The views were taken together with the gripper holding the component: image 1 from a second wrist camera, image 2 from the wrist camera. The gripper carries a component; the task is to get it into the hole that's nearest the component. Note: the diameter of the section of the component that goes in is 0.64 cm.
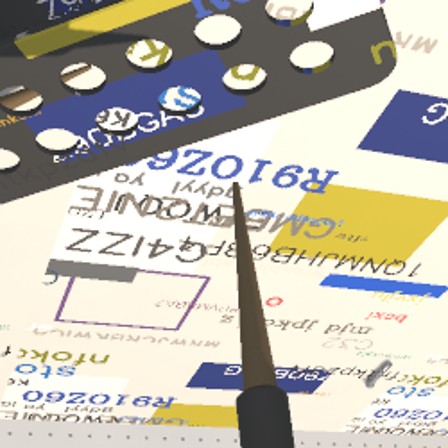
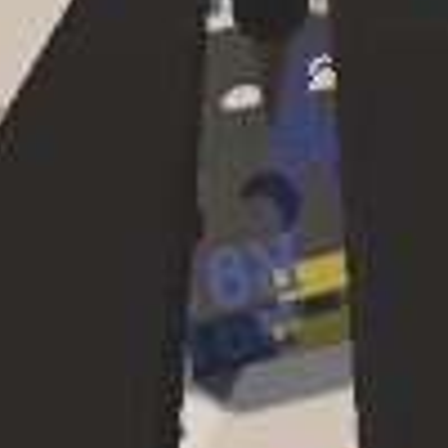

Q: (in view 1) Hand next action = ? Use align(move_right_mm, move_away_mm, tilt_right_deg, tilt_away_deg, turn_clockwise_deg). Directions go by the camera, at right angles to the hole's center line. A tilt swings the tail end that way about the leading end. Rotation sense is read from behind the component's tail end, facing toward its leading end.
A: align(0.1, -1.1, 0, 0, 0)
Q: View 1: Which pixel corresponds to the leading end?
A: (235, 183)
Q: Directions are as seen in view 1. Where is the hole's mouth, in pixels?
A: (218, 33)
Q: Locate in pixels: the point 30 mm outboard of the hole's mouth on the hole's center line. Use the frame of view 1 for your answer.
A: (231, 150)
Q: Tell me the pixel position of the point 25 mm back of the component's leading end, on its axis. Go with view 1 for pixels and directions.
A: (249, 295)
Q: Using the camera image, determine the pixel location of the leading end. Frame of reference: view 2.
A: (270, 126)
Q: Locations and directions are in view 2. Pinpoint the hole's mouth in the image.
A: (269, 202)
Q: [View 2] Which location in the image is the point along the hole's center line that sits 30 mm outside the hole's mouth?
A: (269, 148)
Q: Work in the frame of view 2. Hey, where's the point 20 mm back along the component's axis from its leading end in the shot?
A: (270, 79)
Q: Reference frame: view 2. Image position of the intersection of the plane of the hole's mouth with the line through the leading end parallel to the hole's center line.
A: (270, 196)
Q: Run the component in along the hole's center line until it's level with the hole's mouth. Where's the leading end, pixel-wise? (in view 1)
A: (218, 36)
